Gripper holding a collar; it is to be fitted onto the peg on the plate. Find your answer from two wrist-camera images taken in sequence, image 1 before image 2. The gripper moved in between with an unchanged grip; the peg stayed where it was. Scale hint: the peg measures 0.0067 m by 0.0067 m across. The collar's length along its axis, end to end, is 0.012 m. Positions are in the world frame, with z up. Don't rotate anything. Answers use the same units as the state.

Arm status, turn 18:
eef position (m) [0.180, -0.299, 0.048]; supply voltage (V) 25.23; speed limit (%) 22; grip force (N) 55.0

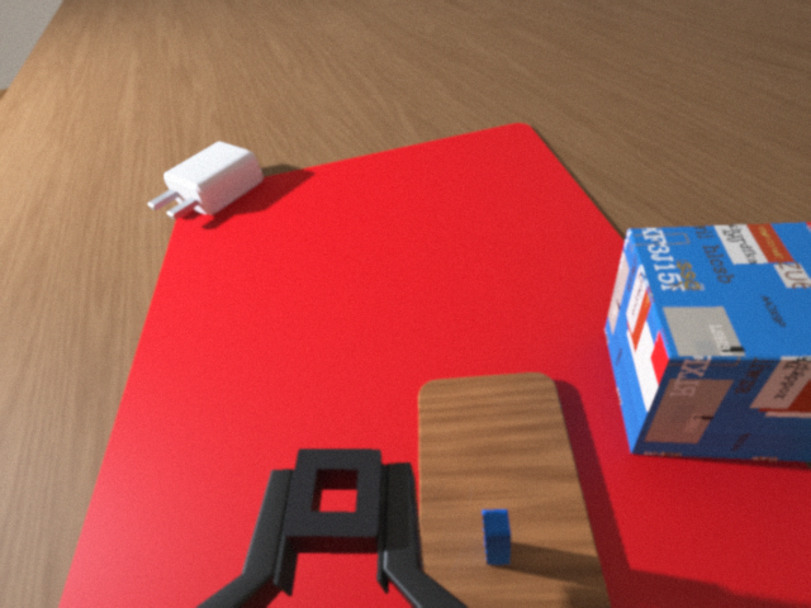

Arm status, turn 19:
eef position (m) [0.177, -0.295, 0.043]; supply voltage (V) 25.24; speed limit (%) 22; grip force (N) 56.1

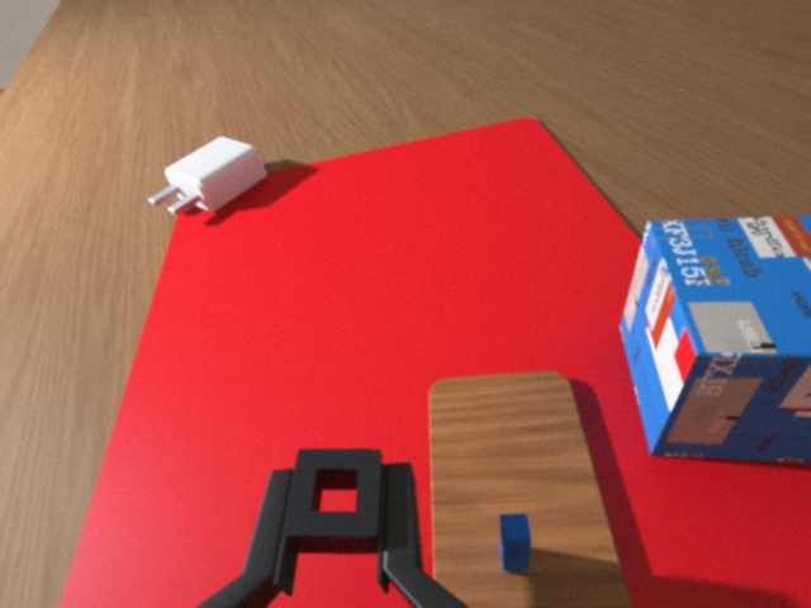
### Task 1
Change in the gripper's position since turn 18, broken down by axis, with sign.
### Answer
[-0.003, 0.004, -0.005]

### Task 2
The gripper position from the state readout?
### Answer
[0.177, -0.295, 0.043]

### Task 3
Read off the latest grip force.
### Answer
56.1 N
